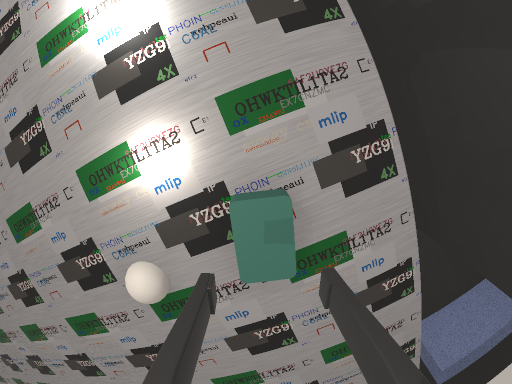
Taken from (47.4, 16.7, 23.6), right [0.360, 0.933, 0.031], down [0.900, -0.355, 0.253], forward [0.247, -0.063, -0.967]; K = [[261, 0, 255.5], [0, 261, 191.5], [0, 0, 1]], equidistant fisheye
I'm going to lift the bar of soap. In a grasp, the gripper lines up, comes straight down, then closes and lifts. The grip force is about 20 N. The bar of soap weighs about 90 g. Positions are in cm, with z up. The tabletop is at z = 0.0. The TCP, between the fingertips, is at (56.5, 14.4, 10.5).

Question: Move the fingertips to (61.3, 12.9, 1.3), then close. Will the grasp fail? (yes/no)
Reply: no

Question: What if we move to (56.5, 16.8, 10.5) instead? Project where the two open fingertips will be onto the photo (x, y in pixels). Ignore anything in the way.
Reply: (252, 274) and (354, 267)

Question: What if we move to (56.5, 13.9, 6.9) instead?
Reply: (215, 260) and (302, 257)
